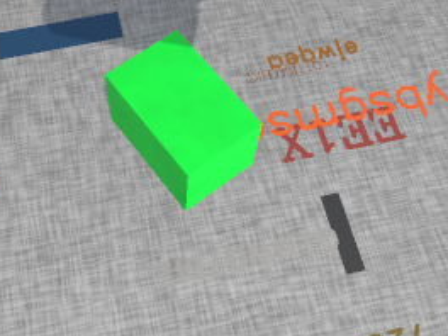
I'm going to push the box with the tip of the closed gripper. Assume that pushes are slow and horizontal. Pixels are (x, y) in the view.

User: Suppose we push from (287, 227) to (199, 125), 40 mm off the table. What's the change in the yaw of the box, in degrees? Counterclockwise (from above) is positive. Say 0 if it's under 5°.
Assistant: 0
